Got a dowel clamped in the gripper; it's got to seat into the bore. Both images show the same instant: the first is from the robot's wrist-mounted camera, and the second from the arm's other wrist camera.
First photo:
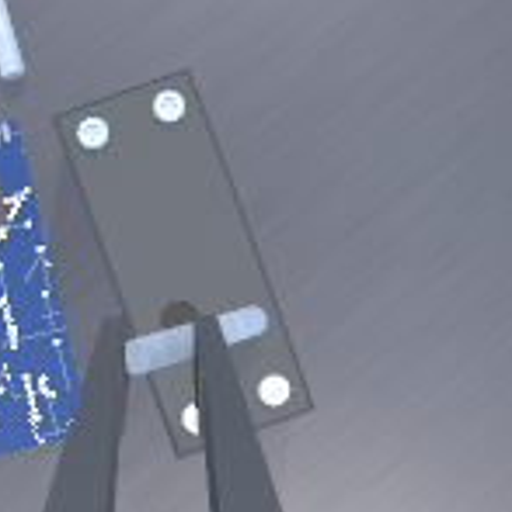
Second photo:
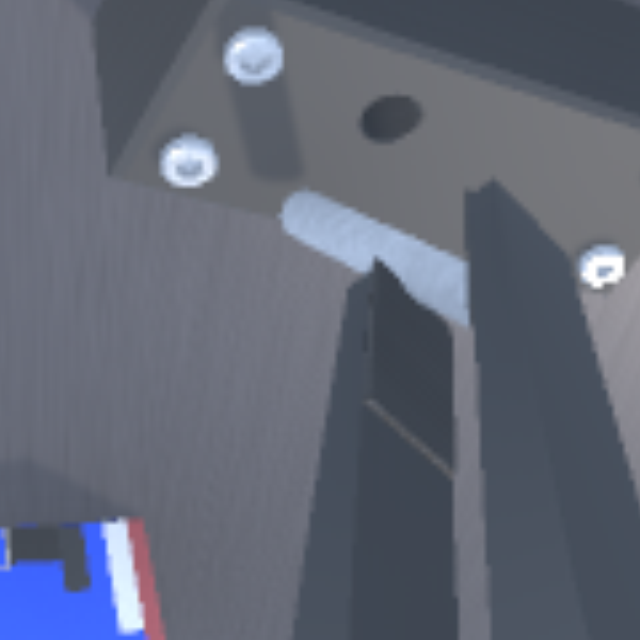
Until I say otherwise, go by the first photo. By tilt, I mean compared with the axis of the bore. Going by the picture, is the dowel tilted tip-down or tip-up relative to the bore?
tip-up
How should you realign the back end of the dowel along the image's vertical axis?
Tilt it up
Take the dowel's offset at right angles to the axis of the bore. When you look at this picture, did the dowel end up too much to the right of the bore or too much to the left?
right
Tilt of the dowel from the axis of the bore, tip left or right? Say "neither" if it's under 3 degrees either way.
Right
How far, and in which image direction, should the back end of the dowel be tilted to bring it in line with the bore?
32.8° to the right
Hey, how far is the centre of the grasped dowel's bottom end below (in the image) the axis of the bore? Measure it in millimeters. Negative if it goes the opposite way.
0.2
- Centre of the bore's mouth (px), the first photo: (179, 319)
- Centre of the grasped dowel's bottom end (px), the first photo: (254, 320)
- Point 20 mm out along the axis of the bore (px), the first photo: (182, 318)
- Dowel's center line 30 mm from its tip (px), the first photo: (148, 353)
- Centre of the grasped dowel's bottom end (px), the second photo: (302, 213)
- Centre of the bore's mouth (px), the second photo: (391, 119)
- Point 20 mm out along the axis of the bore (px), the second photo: (446, 282)
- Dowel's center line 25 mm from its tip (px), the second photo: (448, 285)
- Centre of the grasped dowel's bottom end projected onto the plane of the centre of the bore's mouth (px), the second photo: (296, 190)
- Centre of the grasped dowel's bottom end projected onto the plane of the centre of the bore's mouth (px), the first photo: (252, 320)
